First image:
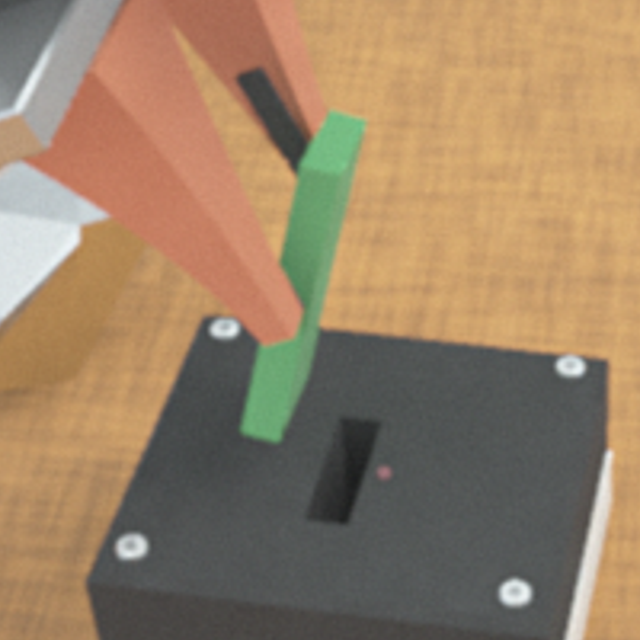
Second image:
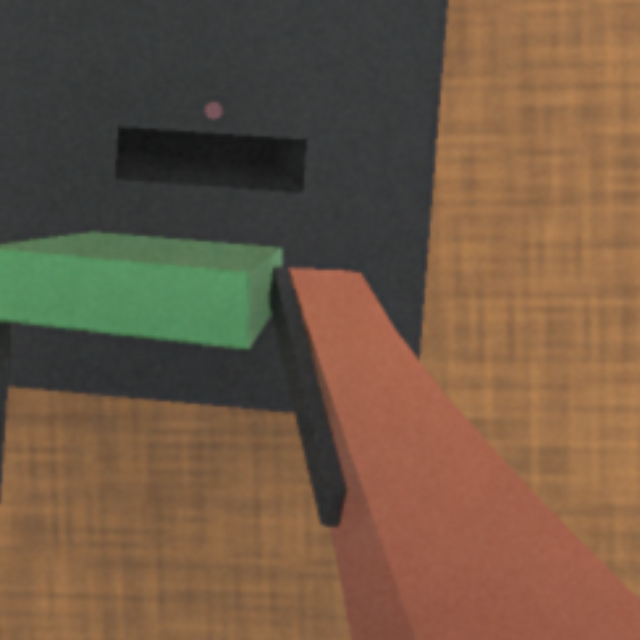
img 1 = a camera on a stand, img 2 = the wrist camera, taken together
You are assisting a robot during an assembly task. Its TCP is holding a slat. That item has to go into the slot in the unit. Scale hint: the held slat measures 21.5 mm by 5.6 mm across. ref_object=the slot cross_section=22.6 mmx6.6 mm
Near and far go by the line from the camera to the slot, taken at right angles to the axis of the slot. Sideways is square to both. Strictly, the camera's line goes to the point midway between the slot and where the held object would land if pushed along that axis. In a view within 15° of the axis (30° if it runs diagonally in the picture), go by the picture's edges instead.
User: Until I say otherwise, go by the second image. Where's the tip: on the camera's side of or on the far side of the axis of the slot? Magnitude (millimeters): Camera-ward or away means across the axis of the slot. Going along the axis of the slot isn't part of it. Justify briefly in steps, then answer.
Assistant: The second image: tip at (184,264), slot at (210,159)
The first image: tip at (275,404), slot at (344,469)
Let g be the gap along the axis, d the offset away from the second image's camera, and s the offset to the right in the second image
s ≈ -8.1 mm
In the second image it looks 8.5 mm out along the axis: 0.25 g + 0.96 d + 0.12 s = 8.5
In the first image it looks 10.5 mm out along the axis: 0.72 g - 0.14 d - 0.67 s = 10.5
Solving: g = 8.5 mm, d = 7.6 mm
So: 7.6 mm to the far side
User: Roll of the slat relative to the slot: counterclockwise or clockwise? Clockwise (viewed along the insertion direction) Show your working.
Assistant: Across its tip, its midline runs from (183,289) to (184,239)
Matched to the slot, that would run from (182,289) to (185,239)
So it's rolled about 2° counterclockwise
So: counterclockwise
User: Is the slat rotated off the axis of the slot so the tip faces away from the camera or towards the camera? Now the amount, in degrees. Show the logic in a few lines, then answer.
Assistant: Tip at (184,264)
30 mm back along its center line: (135,284)
If it were straight, that would be at (224,372)
The difference has a component of 108.9 px towards the camera
At about 11.35 px/mm, that's 108.9 / 11.35 = 9.6 mm
Its rear end leans asin(9.6 / 30) = 19° that way, so its tip points away from the camera
So: 19° away
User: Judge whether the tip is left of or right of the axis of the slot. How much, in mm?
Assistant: 8.1 mm left
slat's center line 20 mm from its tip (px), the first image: (302,284)
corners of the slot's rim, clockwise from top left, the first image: (340,416), (382,421), (348,525), (303,520)
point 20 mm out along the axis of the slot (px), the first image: (334,367)
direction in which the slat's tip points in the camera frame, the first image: [-0.27, 0.82, 0.50]
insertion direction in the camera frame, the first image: [-0.02, 0.71, 0.71]
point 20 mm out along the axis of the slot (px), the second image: (237,201)
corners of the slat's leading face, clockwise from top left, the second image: (92,232), (282,247), (281,299), (90,280)
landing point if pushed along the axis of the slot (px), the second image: (176,242)
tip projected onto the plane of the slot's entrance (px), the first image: (280,445)
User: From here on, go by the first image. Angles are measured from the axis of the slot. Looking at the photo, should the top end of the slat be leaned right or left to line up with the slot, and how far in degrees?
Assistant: Left, 17°
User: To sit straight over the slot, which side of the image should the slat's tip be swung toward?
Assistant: Right
